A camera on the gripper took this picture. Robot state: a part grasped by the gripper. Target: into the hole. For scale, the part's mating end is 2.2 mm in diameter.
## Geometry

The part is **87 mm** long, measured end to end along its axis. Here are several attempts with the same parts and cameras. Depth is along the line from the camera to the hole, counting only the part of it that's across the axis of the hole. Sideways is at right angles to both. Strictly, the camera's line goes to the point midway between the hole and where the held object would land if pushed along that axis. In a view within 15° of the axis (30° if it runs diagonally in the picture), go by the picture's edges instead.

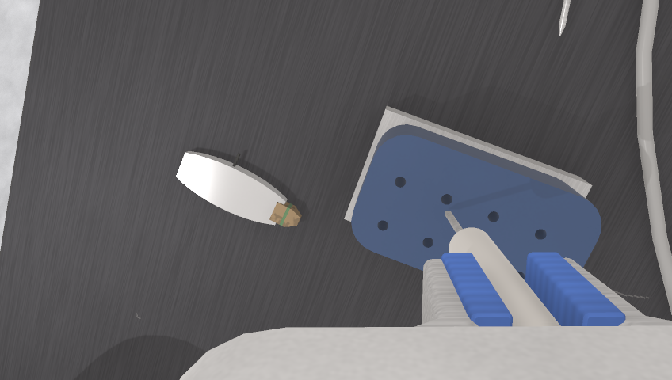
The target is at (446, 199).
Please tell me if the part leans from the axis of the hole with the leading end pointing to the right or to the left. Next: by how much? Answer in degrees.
6° left
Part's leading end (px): (446, 210)
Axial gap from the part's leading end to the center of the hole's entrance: 1.2 mm

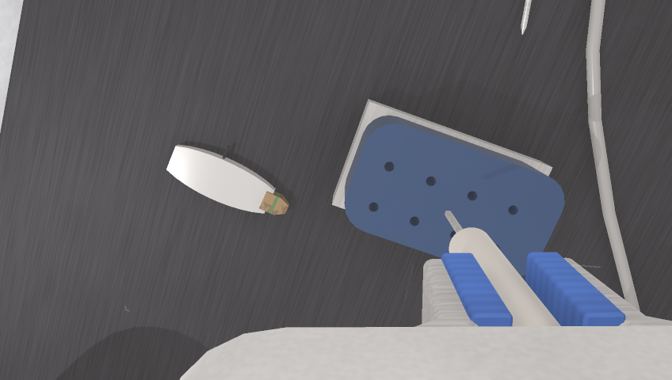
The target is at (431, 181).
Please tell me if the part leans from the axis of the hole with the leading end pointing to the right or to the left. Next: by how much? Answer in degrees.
0°
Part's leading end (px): (446, 210)
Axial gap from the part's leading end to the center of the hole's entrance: 20.1 mm

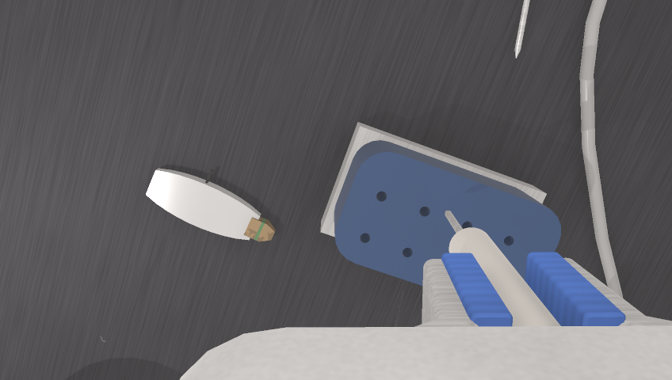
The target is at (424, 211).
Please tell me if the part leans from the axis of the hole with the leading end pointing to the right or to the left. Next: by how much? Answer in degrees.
2° right
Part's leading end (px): (446, 210)
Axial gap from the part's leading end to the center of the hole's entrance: 10.8 mm

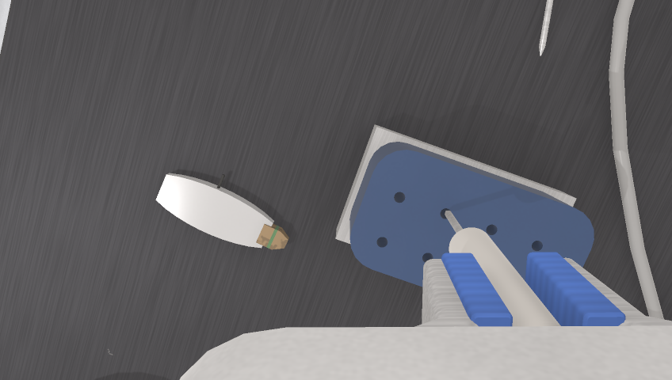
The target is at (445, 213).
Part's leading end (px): (446, 210)
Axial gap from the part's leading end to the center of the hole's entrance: 0.5 mm

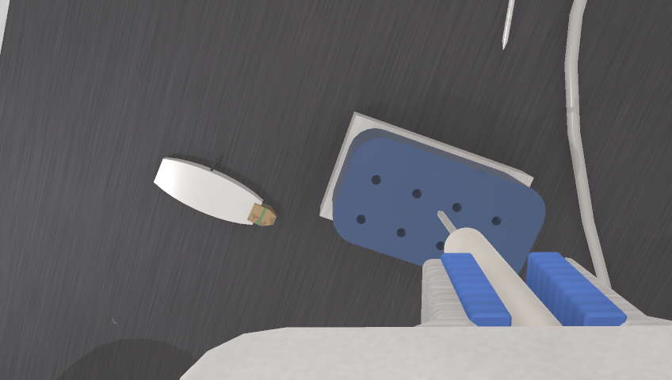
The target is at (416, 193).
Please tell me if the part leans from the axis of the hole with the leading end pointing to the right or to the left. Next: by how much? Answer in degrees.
0°
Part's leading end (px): (438, 211)
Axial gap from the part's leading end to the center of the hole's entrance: 23.3 mm

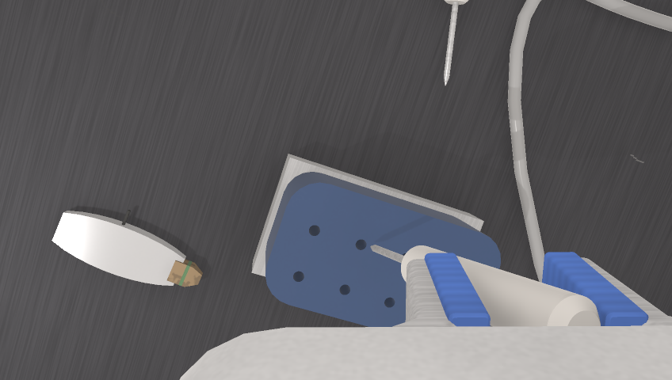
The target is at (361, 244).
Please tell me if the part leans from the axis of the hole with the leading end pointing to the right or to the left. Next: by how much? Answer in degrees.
11° left
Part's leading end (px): (370, 246)
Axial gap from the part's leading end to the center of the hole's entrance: 2.3 mm

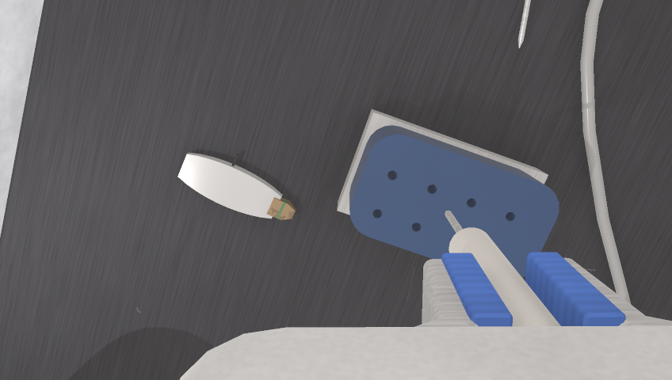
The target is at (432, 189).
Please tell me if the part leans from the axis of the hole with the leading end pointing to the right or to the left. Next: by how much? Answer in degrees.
0°
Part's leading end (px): (446, 210)
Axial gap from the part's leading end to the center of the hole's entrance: 28.3 mm

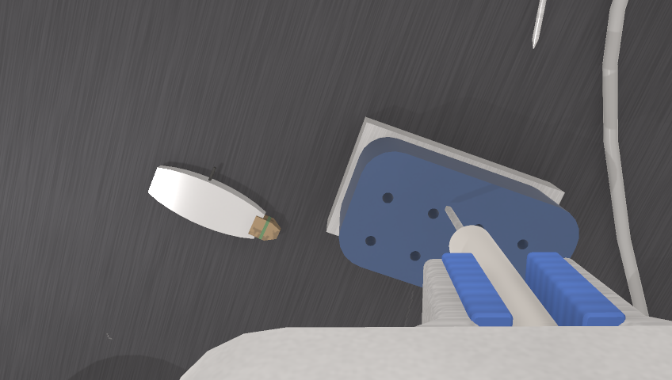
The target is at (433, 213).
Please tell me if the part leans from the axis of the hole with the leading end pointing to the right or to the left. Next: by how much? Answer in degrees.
0°
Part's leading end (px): (446, 206)
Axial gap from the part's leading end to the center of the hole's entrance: 2.2 mm
